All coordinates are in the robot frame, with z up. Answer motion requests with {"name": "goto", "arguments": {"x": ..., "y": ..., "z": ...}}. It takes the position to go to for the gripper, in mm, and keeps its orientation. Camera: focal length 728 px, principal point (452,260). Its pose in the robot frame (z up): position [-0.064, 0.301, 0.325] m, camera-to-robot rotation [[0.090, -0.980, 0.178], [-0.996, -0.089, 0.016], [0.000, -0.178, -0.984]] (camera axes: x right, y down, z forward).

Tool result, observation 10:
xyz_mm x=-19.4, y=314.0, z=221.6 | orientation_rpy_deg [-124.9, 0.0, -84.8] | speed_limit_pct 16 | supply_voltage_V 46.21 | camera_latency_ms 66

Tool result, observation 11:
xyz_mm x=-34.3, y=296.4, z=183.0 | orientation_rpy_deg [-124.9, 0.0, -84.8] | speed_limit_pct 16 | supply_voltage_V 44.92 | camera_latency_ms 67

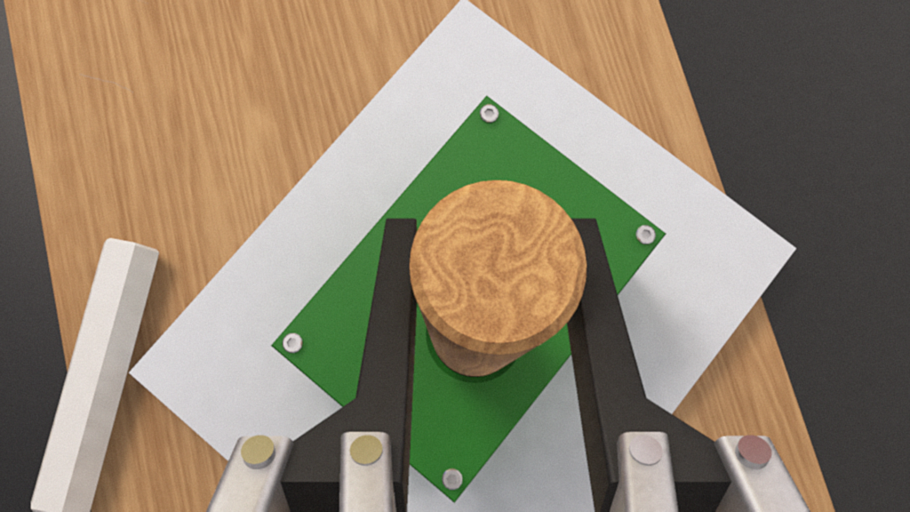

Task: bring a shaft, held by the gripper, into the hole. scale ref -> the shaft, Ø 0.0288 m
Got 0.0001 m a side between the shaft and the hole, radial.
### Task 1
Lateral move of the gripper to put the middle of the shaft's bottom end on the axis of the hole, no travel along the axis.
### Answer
{"name": "goto", "arguments": {"x": -34.3, "y": 296.4, "z": 183.0}}
